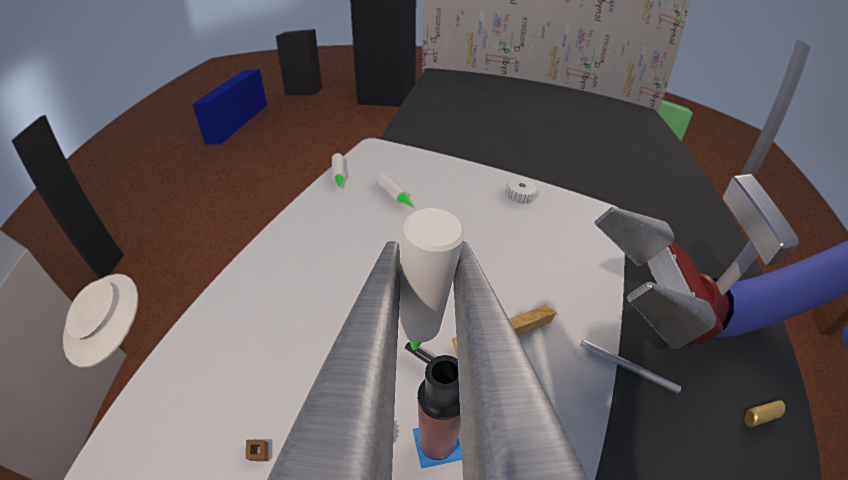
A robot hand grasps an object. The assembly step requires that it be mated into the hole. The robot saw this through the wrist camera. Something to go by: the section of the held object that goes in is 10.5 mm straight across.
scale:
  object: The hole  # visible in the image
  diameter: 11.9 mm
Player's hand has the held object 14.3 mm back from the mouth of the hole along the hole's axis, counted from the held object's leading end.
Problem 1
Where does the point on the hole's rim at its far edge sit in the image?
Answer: (445, 360)

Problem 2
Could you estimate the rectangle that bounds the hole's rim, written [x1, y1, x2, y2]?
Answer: [431, 360, 458, 383]

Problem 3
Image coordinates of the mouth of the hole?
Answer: (445, 372)

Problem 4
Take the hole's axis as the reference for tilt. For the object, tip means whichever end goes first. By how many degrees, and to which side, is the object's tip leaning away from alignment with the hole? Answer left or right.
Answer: 6 degrees, left

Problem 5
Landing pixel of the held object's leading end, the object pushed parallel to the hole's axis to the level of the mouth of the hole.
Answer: (415, 364)

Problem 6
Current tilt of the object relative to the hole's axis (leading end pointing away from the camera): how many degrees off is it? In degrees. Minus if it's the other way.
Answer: 5

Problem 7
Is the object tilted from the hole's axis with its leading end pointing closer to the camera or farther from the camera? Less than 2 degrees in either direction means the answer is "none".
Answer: Farther

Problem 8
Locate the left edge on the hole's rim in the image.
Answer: (431, 371)

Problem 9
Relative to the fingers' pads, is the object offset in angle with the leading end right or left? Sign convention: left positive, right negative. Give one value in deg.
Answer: 6

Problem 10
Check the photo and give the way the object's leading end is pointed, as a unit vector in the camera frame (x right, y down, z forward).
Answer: [-0.10, 0.68, 0.72]

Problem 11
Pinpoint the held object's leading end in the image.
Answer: (414, 347)

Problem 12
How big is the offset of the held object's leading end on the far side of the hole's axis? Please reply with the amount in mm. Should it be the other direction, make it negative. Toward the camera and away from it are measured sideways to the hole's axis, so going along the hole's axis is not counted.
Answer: 3.4

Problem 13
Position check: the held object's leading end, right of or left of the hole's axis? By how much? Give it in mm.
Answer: Left, 13.2 mm

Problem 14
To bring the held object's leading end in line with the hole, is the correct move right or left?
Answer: Right
